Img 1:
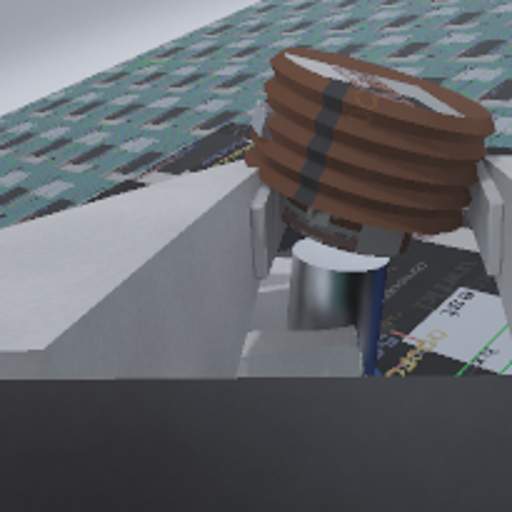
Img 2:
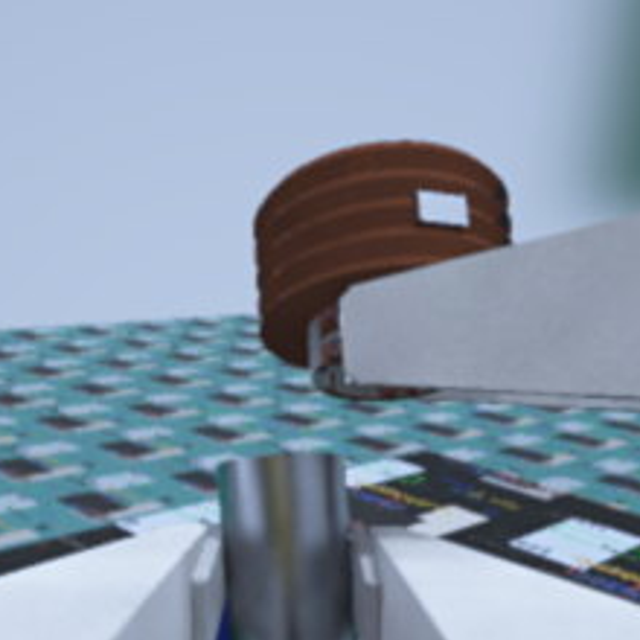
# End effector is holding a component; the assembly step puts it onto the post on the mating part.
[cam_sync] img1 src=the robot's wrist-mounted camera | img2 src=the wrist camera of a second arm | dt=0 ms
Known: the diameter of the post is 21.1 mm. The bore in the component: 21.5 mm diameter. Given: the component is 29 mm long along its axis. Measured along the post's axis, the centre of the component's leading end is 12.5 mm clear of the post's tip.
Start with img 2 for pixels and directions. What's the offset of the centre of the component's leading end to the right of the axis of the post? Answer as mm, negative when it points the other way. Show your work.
Leading end at (392,375), post at (280,460)
Gap along the axis ≈ 12.5 mm
Pushed straight on, it lands at (397,451)
Its miss has a component of 117.5 px to the right
Scale that way ≈ 6.13 px/mm
Offset = 117.5 / 6.13 = 19.2 mm
Answer: +19.2

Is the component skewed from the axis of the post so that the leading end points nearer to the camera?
Yes
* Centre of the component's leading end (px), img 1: (342,226)
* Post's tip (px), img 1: (341,252)
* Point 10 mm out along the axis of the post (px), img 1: (345,209)
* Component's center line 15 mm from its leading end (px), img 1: (365,153)
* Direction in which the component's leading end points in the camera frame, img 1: [-0.29, 0.92, 0.27]
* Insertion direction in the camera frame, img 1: [-0.11, 0.95, 0.28]
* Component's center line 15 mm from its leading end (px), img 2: (385,289)
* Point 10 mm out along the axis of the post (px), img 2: (276,399)
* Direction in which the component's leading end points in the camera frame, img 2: [0.06, 0.98, -0.18]
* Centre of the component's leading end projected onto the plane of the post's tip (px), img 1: (336,287)

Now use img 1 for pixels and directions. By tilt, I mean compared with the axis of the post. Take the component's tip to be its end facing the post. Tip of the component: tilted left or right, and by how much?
Left by 11°

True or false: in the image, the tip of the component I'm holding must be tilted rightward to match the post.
True
